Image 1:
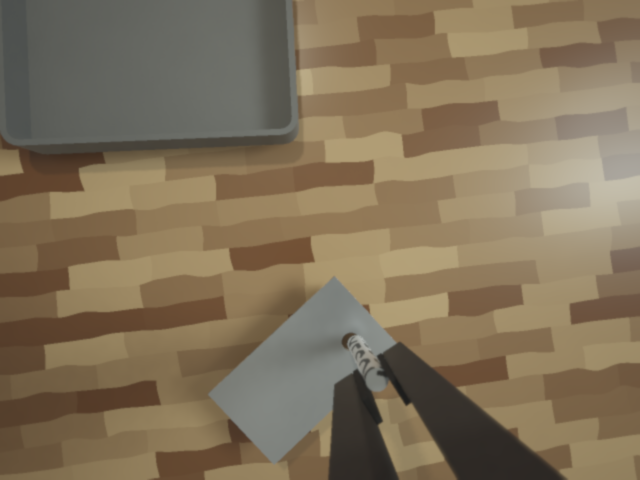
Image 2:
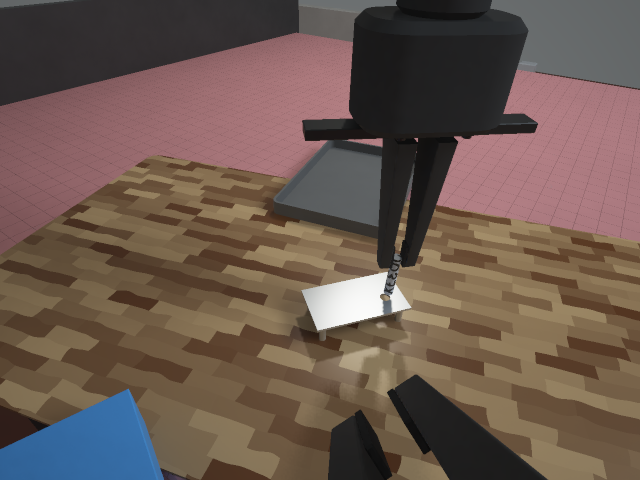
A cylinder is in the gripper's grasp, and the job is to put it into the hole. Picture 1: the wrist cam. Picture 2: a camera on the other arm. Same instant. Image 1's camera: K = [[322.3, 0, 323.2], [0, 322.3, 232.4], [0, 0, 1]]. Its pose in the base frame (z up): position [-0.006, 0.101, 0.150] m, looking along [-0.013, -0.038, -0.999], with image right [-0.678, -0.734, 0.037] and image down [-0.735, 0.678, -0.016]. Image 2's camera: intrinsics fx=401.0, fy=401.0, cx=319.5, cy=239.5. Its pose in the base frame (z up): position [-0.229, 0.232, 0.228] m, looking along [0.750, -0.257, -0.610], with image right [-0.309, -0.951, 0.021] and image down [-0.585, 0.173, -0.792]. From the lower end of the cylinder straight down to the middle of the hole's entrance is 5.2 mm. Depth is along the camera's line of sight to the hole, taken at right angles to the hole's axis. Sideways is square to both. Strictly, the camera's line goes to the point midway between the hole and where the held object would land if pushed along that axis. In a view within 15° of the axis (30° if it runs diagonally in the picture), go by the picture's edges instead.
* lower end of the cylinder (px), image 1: (356, 344)
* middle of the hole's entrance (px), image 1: (350, 341)
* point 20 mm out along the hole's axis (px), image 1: (357, 360)
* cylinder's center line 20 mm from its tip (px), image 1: (367, 362)
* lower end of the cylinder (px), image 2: (388, 291)
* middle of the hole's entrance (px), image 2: (385, 297)
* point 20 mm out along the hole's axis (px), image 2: (388, 276)
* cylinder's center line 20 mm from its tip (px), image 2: (393, 271)
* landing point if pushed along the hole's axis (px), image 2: (387, 297)
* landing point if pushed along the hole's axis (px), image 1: (354, 339)

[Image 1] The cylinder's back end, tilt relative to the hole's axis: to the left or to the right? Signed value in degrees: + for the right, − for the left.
+2.8

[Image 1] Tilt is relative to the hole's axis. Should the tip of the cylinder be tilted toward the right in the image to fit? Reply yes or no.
yes
